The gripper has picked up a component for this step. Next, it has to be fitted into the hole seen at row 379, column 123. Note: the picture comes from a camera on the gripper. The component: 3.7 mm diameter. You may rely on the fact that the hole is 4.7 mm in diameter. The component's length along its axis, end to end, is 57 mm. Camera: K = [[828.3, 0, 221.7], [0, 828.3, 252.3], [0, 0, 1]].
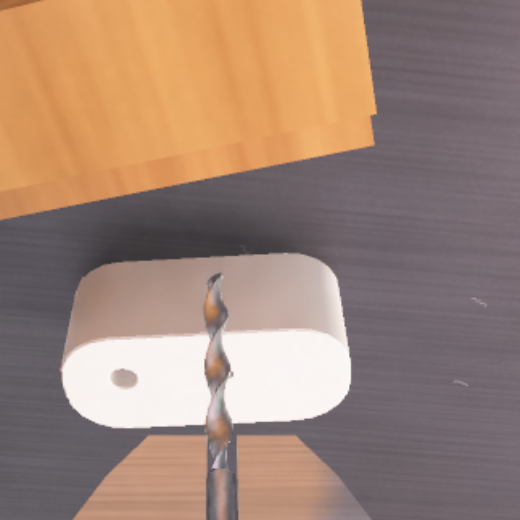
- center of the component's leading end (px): [214, 279]
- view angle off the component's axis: 50°
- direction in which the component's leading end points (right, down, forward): [-0.03, -0.75, 0.66]
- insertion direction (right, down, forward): [0.00, -0.64, 0.77]
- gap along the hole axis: 0.4 mm
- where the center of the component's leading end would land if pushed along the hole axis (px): [214, 278]
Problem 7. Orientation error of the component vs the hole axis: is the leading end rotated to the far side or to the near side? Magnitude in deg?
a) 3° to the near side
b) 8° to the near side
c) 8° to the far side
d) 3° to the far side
b
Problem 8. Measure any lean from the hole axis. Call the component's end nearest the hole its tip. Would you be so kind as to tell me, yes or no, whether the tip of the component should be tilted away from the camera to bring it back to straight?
Yes
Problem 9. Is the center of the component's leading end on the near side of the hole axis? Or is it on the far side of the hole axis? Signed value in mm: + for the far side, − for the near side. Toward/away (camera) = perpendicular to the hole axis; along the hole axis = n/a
-24.1
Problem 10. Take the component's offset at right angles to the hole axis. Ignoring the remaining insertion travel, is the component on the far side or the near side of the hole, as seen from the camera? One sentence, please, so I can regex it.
It is on the near side.
